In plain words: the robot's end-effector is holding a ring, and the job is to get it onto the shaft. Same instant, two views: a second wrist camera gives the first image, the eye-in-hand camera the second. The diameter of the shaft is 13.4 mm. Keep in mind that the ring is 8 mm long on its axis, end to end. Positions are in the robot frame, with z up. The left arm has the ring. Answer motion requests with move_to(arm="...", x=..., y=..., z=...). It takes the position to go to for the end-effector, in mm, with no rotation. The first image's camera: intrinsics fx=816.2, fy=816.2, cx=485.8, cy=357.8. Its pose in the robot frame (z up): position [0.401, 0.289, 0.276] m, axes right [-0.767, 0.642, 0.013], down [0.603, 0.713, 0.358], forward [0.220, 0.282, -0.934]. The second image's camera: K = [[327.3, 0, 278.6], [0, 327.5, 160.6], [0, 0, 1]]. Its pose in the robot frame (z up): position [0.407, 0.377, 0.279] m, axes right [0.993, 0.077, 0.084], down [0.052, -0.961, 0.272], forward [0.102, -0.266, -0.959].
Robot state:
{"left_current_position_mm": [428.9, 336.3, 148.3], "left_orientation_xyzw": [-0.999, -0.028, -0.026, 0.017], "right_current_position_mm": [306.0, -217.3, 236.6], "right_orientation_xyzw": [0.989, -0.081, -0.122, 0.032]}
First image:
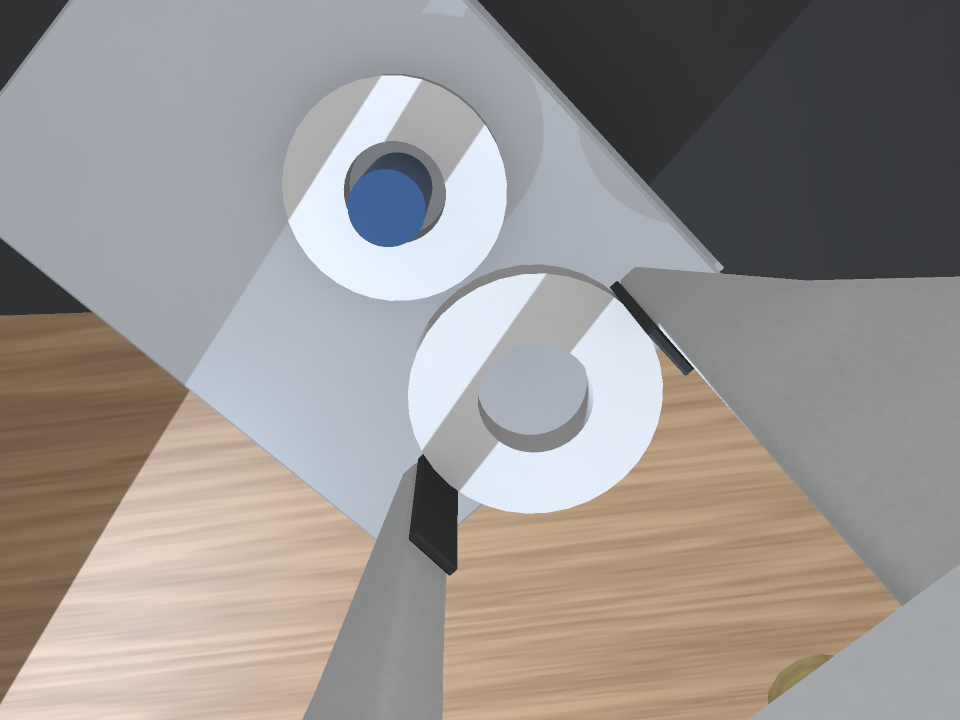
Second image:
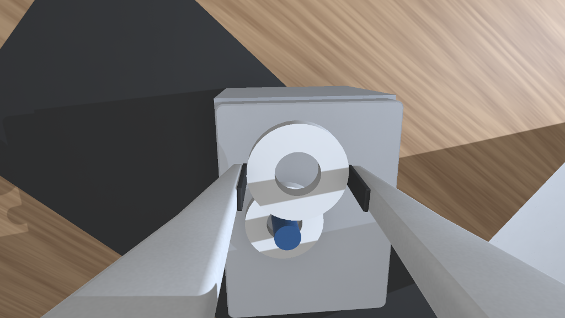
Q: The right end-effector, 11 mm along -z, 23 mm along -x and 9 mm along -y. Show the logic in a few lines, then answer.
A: Now at [306.0, -217.3, 236.6]
Move by [-23.0, -9.0, -11.0]
x: 306.0 - 23.0 = 283.0
y: -217.3 - 9.0 = -226.3
z: 236.6 - 11.0 = 225.6
So: move_to(arm="right", x=283.0, y=-226.3, z=225.6)
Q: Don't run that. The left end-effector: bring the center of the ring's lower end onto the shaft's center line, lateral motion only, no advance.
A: move_to(arm="left", x=429.3, y=298.0, z=148.3)
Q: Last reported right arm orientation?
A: [0.989, -0.081, -0.122, 0.032]
